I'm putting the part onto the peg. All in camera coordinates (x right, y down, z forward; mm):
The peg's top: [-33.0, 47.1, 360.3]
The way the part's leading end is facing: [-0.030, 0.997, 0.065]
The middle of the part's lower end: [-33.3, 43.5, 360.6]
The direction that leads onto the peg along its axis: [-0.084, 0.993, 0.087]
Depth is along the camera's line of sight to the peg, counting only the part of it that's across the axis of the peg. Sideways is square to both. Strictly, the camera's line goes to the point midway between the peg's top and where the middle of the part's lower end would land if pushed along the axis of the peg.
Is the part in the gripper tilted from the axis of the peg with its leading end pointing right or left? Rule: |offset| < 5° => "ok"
ok
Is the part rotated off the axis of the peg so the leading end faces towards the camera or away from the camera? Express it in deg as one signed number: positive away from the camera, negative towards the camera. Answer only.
-2
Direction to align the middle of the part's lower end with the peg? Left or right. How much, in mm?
right, 0.5 mm
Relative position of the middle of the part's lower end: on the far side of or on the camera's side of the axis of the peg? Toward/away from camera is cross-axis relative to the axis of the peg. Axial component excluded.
far side
